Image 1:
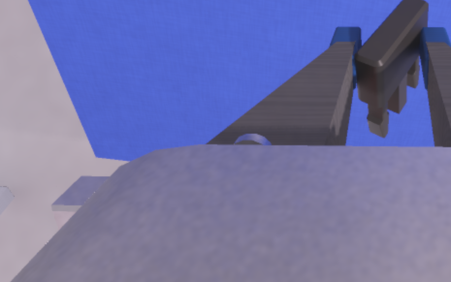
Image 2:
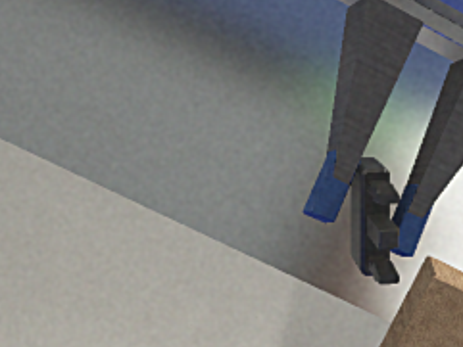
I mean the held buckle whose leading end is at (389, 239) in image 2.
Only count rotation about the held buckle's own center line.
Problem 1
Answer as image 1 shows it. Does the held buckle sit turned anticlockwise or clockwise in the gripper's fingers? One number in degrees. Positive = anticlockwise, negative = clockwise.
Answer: -27.9

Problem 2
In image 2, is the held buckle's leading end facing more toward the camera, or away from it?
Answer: Toward

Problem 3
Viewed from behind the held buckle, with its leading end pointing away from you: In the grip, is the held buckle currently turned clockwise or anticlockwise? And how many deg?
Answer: Clockwise, 27.9°

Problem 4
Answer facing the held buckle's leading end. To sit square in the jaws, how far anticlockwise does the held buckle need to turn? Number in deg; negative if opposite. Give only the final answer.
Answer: -27.9

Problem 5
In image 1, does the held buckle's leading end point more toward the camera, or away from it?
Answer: Away

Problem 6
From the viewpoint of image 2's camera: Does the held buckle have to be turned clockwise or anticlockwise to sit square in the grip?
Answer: Clockwise
